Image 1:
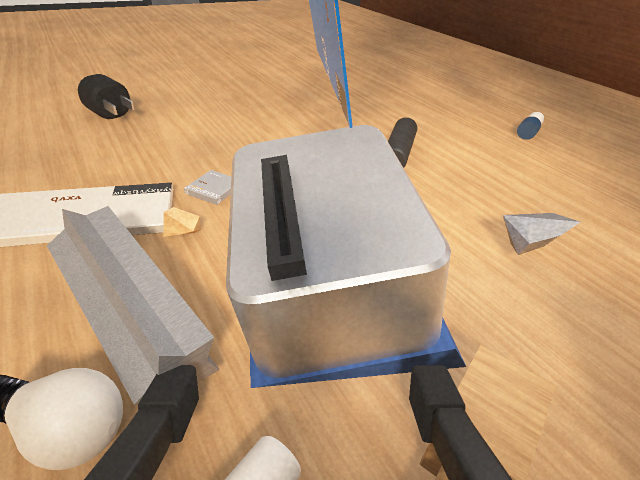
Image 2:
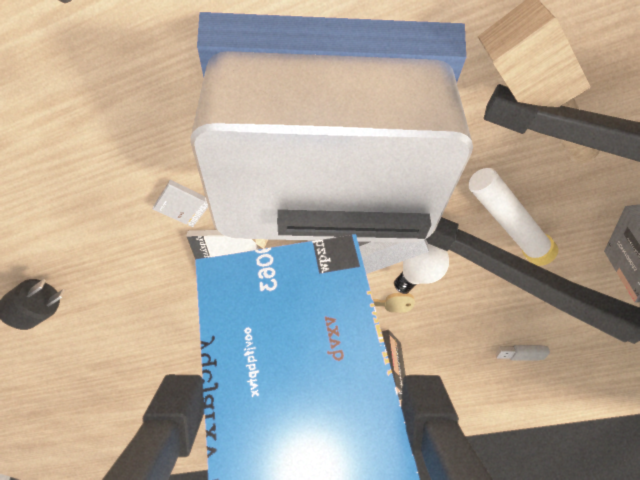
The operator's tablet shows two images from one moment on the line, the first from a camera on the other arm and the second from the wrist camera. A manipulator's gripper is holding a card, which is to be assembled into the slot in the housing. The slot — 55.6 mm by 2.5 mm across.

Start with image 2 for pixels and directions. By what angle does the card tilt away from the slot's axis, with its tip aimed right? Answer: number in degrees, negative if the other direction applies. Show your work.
Tip at (277, 246)
50 mm back along its center line: (302, 401)
If it were straight, that would be at (267, 402)
The difference has a component of 33.2 px right
At about 3.6 px/mm, that's 33.2 / 3.6 = 9.2 mm
Its tail end leans asin(9.2 / 50) = 11° that way, so its tip points left
Answer: -11
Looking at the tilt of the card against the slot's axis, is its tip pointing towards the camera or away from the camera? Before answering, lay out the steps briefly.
If it were straight, the card would be seen about 58° from end-on
It's seen about 62° from end-on
Its tail end leans 62 - 58 = 4° away from the camera, so its tip points towards the camera
Answer: towards
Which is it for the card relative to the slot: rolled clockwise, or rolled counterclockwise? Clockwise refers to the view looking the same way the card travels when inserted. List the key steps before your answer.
Across its tip, its midline runs from (199, 259) to (351, 235)
Matched to the slot, that would run from (199, 257) to (351, 236)
So it's rolled about 2° counterclockwise
Answer: counterclockwise
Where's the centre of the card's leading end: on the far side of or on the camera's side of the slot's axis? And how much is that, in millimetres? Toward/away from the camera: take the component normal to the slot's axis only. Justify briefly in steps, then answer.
Image 2: tip at (277, 246), slot at (353, 230)
Image 1: tip at (333, 84), slot at (278, 200)
Let g be the gap along the axis, d the offset away from image 2's camera, and s the offset to the right in image 2
s ≈ -28.4 mm
In image 2 it looks 4.2 mm out along the axis: 0.83 g + 0.56 d + 0.05 s = 4.2
In image 1 it looks 28.1 mm across the axis (right is positive): -1.0 d - 0.01 s = 28.1
Solving: g = 25.5 mm, d = -27.8 mm
Answer: camera's side, 27.8 mm
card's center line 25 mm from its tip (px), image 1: (322, 12)
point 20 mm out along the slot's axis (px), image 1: (267, 148)
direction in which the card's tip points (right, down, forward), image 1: [0.16, 0.61, 0.78]
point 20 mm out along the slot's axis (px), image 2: (355, 272)
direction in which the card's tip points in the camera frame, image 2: [-0.19, -0.87, 0.46]
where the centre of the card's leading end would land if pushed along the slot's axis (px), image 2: (280, 188)
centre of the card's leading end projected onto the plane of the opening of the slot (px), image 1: (339, 148)
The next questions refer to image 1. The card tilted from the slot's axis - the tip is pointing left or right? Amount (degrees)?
right, 4°
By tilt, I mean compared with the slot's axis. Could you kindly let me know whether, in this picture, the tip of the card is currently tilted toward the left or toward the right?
The tip is tilted toward the right.
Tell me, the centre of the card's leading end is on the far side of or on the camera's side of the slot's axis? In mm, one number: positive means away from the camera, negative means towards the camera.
30.9
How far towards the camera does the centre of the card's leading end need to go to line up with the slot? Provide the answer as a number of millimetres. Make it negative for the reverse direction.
30.9
